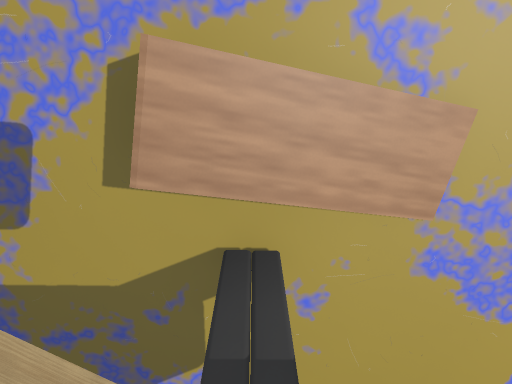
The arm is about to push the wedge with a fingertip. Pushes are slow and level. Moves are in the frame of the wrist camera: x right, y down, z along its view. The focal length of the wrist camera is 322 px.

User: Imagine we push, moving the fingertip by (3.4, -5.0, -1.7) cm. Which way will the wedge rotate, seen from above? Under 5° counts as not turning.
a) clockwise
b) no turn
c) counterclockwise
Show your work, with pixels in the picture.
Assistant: The push goes from (251, 264) to (343, 137).
In the picture, it goes mostly up.
The center of mass is at (271, 134).
The push's line passes right of the center of mass.
Pushing up, right of the center of mass, turns it counterclockwise.
Answer: c
